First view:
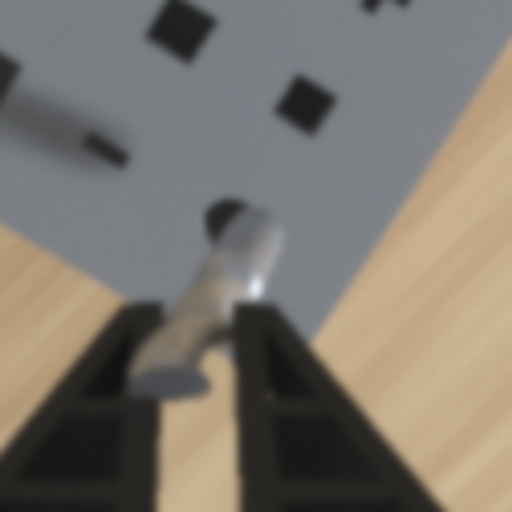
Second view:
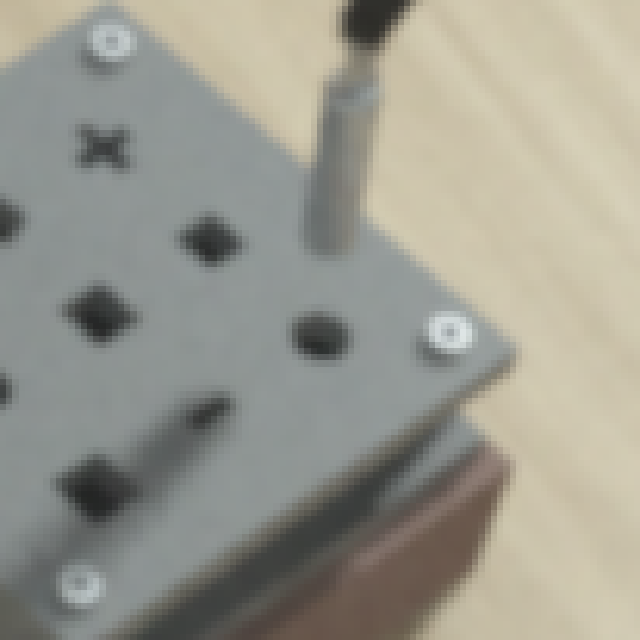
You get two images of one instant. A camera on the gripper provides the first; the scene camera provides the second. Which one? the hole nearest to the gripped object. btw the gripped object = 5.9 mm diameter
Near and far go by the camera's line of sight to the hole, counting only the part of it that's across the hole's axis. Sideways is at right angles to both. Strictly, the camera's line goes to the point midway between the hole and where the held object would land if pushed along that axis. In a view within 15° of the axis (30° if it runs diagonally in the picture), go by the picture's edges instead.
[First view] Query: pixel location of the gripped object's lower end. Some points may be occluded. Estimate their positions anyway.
[257, 232]

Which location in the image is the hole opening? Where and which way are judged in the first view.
[229, 225]

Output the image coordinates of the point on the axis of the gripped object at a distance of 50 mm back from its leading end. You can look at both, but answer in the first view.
[193, 341]

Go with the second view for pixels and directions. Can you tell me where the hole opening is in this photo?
[320, 336]

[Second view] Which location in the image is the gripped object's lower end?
[328, 239]

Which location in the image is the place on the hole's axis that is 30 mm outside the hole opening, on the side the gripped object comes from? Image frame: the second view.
[377, 159]

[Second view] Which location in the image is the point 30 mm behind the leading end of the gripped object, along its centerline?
[355, 75]

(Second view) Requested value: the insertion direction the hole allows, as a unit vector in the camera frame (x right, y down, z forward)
[0.01, 0.59, 0.81]

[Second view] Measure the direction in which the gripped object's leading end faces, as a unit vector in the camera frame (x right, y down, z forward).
[0.12, 0.52, 0.85]

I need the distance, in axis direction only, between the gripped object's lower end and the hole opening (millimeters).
12 mm

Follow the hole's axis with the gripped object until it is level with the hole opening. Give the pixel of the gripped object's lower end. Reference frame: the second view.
[306, 310]

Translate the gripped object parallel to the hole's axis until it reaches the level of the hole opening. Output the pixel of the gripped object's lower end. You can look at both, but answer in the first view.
[255, 206]

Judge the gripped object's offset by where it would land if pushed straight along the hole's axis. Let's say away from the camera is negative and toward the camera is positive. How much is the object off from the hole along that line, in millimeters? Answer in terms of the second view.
-3 mm

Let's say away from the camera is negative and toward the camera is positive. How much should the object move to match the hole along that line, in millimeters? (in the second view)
+3 mm

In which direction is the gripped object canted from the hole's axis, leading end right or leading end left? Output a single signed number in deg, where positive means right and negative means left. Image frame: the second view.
5

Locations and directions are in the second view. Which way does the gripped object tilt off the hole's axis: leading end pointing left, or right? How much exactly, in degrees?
Right, 5°

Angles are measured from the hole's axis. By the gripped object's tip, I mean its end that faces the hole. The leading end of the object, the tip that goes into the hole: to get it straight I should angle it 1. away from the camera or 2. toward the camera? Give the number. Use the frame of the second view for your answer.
2

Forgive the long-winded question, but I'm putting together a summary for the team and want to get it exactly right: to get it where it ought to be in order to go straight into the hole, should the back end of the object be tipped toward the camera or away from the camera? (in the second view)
Away

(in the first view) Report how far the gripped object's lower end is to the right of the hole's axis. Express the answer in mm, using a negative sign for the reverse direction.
3

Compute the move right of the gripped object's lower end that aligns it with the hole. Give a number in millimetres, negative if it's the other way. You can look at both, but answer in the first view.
-3
